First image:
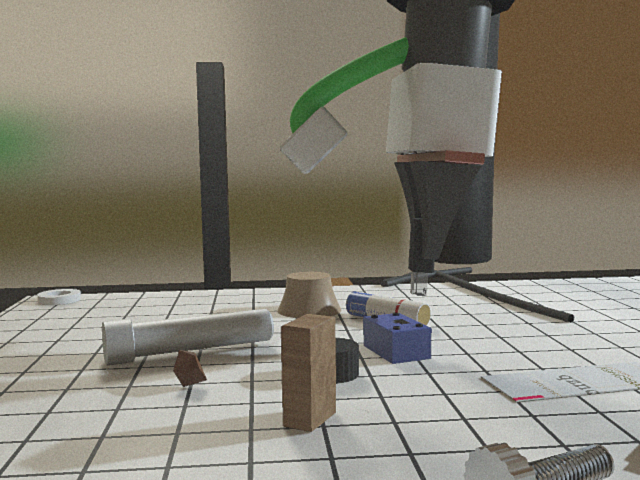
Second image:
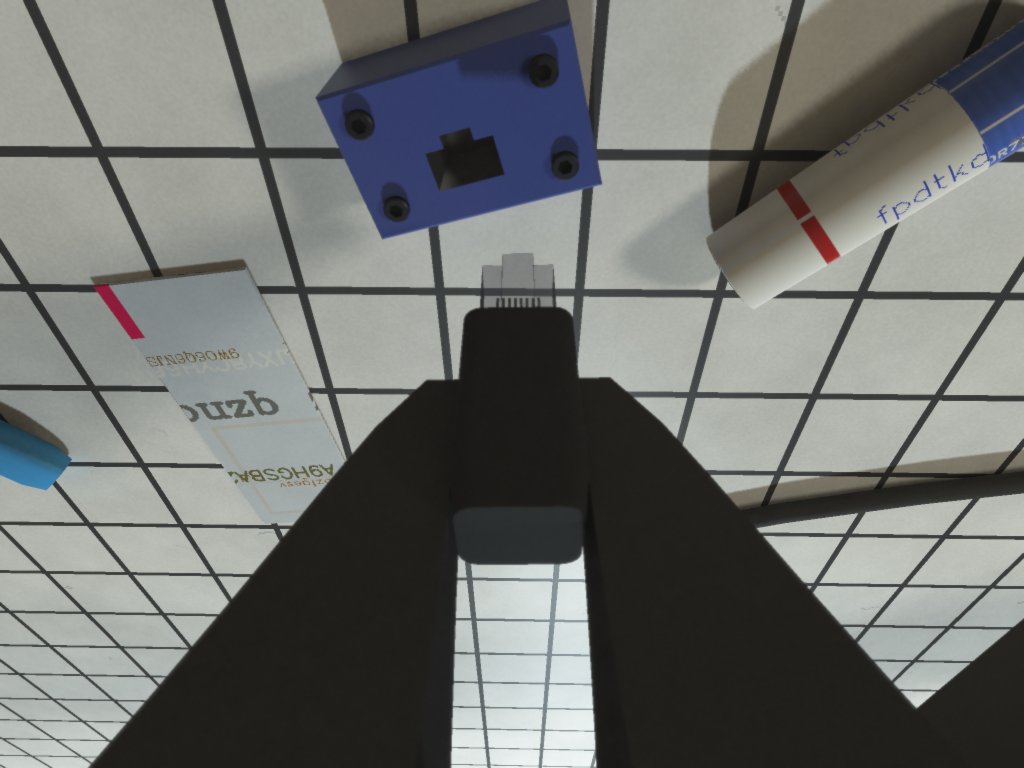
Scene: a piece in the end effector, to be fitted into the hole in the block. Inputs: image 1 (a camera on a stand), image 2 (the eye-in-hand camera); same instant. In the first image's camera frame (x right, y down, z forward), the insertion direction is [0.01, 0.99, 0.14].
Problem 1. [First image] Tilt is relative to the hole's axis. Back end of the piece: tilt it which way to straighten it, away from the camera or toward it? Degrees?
Toward the camera, 2°
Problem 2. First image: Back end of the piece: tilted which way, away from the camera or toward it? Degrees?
Away from the camera, 2°
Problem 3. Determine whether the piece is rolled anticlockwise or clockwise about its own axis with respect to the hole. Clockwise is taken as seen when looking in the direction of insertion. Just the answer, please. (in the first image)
Clockwise
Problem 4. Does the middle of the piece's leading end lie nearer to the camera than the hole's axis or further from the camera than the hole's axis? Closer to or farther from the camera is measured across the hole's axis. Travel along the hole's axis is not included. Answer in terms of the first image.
Further
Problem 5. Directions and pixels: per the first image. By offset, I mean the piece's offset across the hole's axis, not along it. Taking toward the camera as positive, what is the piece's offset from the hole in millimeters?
-12.0 mm
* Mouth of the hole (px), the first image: [401, 321]
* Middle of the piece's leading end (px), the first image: [419, 294]
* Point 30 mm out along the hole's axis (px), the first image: [401, 274]
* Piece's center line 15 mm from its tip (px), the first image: [420, 270]
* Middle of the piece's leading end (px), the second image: [518, 280]
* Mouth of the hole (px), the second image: [465, 164]
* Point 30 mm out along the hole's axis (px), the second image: [447, 256]
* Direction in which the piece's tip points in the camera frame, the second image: [0.00, -0.72, 0.69]
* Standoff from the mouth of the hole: 15.1 mm
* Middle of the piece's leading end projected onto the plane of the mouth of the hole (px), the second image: [519, 235]
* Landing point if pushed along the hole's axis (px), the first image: [419, 317]
